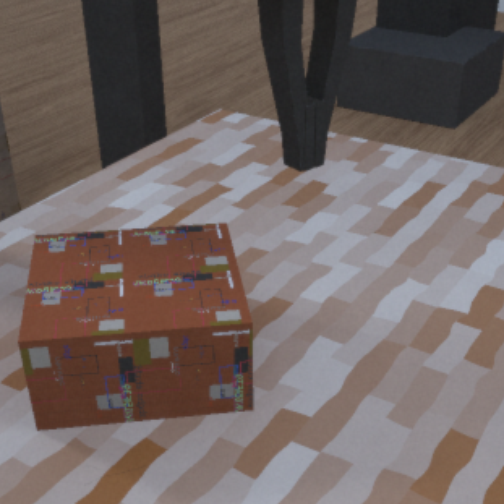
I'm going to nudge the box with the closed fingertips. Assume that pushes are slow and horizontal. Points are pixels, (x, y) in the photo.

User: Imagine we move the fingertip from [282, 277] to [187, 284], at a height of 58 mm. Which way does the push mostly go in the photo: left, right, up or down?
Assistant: left

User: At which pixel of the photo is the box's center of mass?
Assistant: [139, 318]

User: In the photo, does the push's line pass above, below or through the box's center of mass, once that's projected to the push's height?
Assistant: Through it

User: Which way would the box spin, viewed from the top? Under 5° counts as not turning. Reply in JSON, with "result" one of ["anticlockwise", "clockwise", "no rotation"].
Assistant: {"result": "no rotation"}
